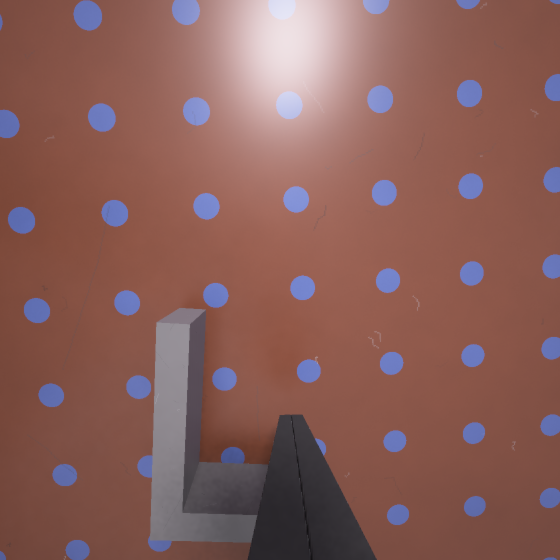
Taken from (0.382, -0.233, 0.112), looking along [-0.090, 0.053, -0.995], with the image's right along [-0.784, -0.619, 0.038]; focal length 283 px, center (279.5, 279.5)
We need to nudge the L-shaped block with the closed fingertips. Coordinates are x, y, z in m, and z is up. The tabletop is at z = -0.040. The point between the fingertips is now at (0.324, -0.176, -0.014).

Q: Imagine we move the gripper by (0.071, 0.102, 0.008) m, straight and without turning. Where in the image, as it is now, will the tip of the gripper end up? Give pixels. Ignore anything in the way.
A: (23, 519)

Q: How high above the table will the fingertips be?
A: 0.034 m

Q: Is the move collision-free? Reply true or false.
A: false
